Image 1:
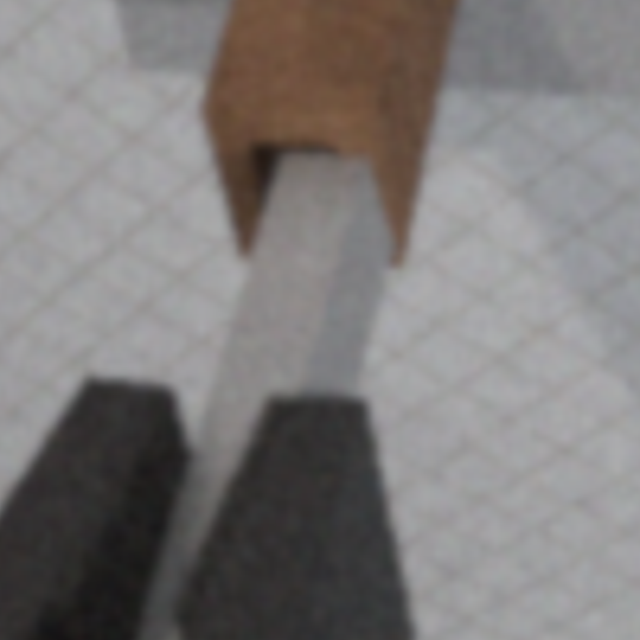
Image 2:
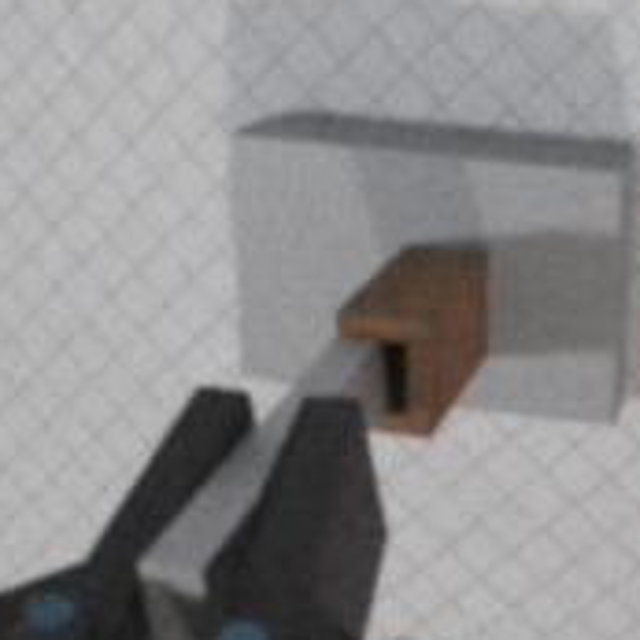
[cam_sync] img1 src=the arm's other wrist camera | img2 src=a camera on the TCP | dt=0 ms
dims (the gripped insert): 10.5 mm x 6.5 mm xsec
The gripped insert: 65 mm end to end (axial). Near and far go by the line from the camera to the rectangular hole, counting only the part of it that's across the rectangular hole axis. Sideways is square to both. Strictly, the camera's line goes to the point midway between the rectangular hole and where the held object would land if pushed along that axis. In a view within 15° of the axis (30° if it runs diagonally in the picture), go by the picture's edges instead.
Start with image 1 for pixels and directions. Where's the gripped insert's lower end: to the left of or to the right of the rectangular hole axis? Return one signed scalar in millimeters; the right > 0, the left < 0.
+2.9

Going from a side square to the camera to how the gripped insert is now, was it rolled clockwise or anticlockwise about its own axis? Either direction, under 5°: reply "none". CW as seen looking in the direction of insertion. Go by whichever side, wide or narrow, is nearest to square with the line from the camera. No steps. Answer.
Anticlockwise

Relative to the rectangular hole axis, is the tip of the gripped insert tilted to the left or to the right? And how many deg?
Right, 2.3°
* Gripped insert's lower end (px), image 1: (339, 201)
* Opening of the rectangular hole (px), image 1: (302, 194)
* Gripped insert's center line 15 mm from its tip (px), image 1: (295, 356)
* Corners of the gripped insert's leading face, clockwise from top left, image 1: (284, 153), (366, 156), (394, 248), (314, 244)
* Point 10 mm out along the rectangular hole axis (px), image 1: (277, 296)
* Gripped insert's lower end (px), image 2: (360, 373)
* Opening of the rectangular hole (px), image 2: (382, 377)
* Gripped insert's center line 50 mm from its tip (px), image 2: (231, 543)
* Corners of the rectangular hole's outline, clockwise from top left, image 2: (357, 336), (406, 343), (406, 416), (358, 409)
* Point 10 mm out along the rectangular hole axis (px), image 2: (358, 404)
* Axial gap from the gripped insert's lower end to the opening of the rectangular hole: 0.3 mm
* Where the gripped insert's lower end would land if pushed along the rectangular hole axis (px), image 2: (361, 373)
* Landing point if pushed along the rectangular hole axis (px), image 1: (340, 198)

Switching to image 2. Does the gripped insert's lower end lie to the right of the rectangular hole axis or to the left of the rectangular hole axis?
Left

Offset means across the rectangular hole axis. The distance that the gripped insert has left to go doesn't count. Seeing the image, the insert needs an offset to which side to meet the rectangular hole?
The right
